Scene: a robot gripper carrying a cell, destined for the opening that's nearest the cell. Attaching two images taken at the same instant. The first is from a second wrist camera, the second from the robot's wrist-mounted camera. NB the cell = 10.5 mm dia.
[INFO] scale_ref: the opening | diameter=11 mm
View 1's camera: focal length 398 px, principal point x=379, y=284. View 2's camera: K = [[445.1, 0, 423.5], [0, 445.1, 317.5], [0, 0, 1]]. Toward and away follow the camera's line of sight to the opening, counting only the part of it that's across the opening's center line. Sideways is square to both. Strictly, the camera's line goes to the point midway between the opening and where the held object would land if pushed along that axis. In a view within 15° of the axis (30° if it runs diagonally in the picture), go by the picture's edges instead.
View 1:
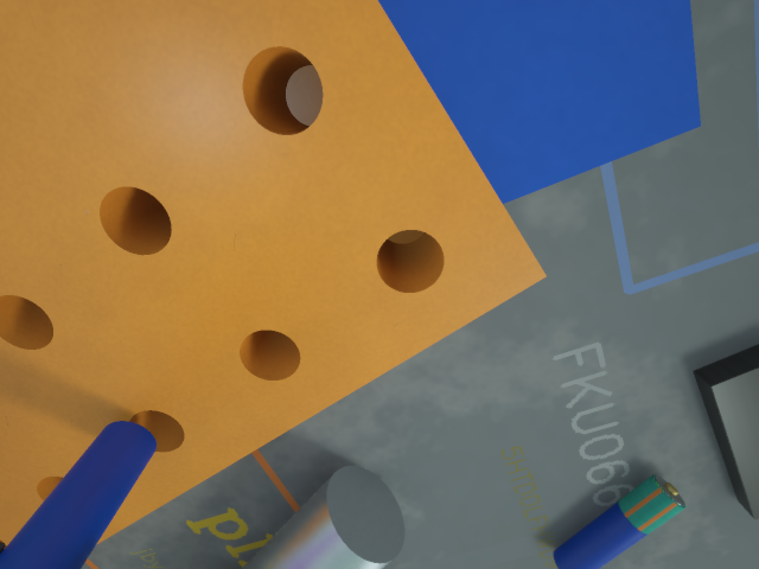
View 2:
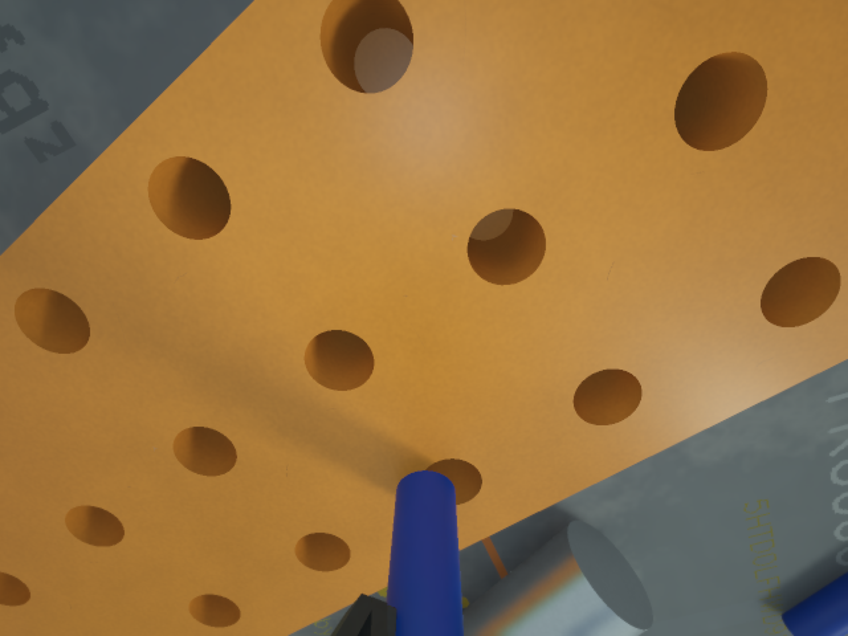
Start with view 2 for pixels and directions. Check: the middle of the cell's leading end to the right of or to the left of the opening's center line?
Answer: left
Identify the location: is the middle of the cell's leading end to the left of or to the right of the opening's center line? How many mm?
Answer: left, 5 mm
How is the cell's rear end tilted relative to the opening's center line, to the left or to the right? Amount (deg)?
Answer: 0°
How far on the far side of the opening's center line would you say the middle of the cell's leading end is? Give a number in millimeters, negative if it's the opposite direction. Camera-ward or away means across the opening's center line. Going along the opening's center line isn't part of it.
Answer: 1
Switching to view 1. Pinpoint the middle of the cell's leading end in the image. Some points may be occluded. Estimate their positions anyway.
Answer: x=130, y=439
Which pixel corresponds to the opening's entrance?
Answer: x=156, y=431
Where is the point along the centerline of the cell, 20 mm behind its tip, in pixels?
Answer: x=56, y=541
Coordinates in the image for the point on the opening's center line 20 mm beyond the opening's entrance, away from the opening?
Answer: x=89, y=527
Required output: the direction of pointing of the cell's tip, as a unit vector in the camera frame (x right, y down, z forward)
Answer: [0.02, -0.45, 0.90]
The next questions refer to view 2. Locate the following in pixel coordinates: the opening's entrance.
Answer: x=451, y=482
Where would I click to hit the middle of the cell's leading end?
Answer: x=425, y=490
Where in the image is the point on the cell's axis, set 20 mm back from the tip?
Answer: x=424, y=605
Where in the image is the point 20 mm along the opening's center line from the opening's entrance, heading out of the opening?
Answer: x=458, y=589
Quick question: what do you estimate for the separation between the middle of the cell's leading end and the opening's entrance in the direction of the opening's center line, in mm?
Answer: 1 mm
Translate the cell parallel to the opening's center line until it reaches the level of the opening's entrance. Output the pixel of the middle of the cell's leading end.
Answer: x=425, y=485
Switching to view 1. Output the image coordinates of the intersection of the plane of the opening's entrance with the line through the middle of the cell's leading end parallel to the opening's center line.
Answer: x=134, y=434
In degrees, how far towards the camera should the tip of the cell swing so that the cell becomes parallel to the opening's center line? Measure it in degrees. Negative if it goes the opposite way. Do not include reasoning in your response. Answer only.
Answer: -2
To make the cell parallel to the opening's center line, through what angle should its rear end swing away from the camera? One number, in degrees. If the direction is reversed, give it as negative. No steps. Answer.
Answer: -2
